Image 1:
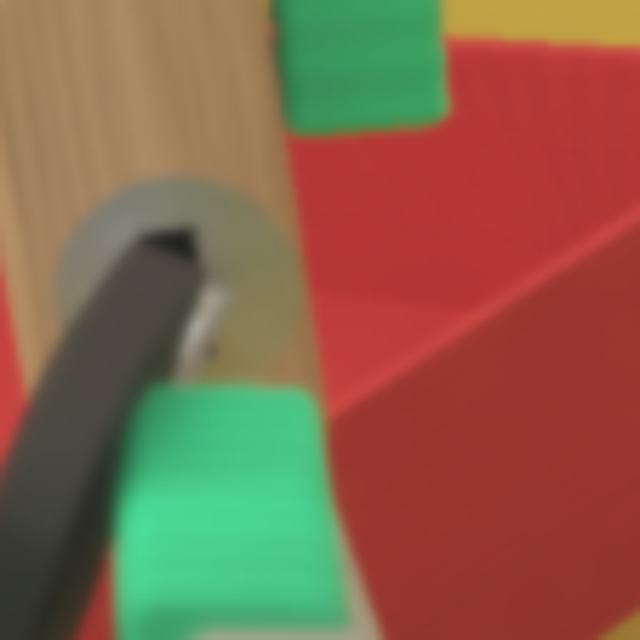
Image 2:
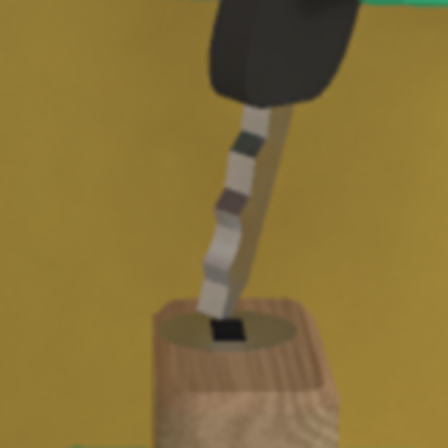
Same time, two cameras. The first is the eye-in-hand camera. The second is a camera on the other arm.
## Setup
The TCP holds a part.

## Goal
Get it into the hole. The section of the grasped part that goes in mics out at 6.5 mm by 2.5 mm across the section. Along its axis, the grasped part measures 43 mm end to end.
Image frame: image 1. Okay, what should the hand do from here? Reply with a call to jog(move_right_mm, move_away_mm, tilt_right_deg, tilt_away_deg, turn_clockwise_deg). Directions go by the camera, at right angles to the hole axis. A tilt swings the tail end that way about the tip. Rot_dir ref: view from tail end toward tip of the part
jog(-1.3, 0.1, 14, -1, -28)
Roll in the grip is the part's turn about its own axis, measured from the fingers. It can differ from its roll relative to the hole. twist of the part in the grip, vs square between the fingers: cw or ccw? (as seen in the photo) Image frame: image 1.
cw
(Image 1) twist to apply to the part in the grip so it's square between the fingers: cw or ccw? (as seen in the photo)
ccw
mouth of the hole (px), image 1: [176, 294]
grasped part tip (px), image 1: [202, 300]
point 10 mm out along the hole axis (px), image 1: [180, 355]
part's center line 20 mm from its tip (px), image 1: [110, 442]
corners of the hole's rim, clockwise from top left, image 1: [136, 233], [195, 223], [216, 355], [158, 364]
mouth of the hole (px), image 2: [227, 330]
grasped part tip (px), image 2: [213, 313]
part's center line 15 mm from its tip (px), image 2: [255, 151]
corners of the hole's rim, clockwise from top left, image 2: [209, 319], [241, 318], [247, 342], [213, 342]
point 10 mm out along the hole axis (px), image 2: [228, 221]
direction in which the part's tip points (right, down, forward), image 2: [-0.25, 0.90, 0.35]
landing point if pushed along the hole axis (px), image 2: [213, 330]
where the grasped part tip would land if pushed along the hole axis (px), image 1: [201, 290]
